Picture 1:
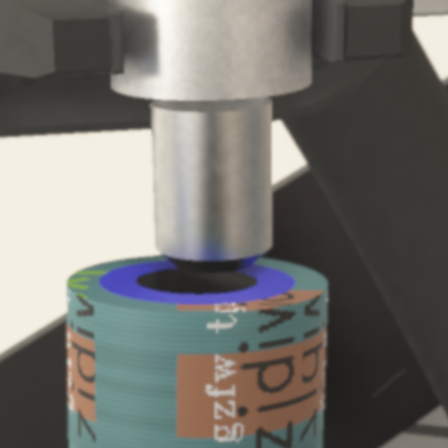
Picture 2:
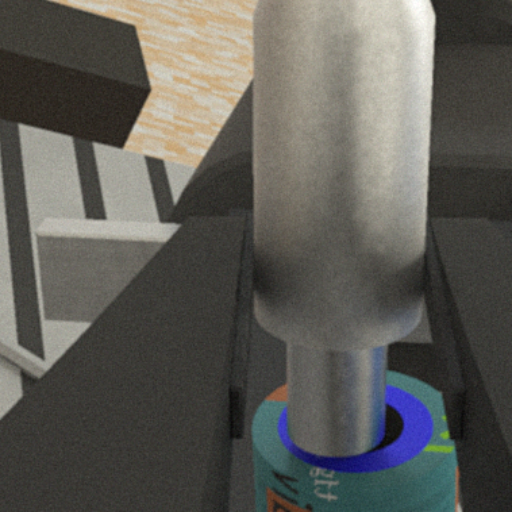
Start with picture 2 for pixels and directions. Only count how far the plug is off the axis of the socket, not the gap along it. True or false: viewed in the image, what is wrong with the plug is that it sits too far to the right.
False
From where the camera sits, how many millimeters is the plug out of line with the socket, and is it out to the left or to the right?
2 mm, to the left
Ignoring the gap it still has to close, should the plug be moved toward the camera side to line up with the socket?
No
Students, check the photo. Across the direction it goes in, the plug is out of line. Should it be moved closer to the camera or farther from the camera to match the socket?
Farther
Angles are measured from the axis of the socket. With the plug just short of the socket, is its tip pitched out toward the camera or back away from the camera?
Out toward the camera
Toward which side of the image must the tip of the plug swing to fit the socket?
Right
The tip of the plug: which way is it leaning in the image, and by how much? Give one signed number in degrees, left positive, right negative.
2°
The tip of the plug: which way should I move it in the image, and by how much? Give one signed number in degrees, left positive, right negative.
-2°
